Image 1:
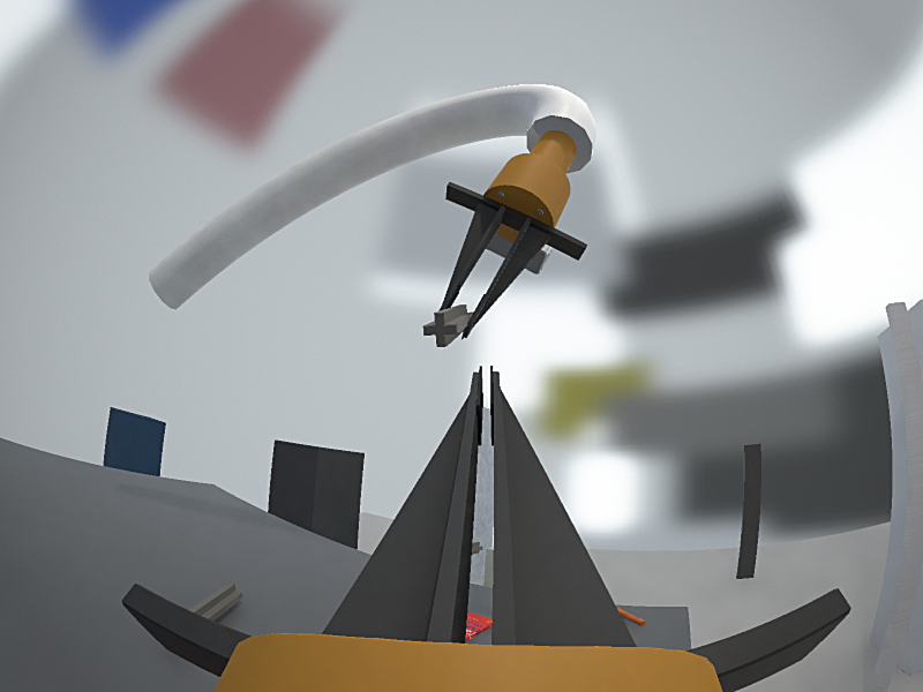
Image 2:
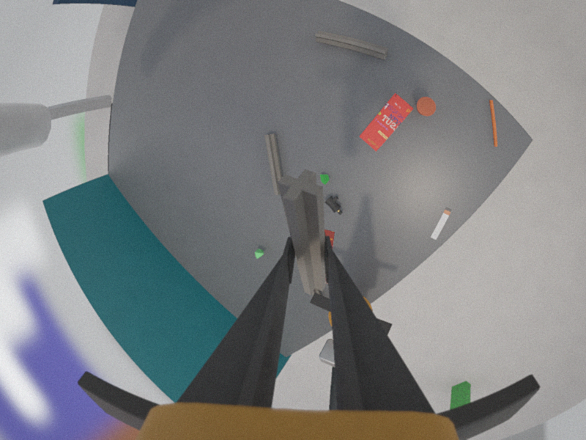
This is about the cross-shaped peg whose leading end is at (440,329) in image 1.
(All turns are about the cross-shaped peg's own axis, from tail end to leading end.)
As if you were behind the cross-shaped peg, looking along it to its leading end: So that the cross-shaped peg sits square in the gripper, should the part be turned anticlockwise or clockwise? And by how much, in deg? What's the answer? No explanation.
anticlockwise, 29 deg
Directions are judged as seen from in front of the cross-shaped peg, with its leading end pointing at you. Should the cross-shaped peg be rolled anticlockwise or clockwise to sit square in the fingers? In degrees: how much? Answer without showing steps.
clockwise, 29 deg
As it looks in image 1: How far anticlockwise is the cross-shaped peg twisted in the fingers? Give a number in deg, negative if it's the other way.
+29
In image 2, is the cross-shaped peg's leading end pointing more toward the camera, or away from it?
away
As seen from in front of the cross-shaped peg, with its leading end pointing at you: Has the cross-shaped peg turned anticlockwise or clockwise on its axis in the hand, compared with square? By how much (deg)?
anticlockwise, 29 deg
